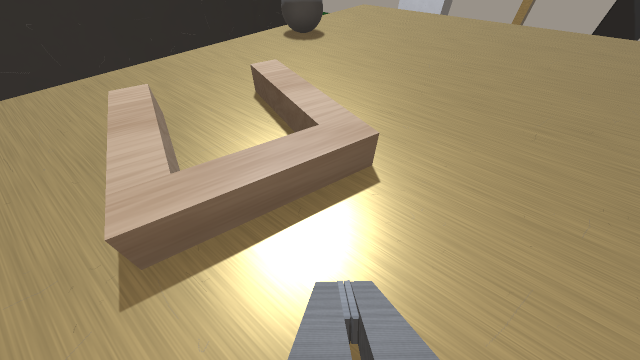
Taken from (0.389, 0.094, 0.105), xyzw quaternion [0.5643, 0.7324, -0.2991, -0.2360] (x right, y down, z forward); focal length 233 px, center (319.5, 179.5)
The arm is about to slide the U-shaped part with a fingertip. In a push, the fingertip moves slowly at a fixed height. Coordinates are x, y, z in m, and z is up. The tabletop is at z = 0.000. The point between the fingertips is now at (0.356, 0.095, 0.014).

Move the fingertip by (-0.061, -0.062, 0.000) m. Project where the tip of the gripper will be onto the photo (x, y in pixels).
(260, 160)

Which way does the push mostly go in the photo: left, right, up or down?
up

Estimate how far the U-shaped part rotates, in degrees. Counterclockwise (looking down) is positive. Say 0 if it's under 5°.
0
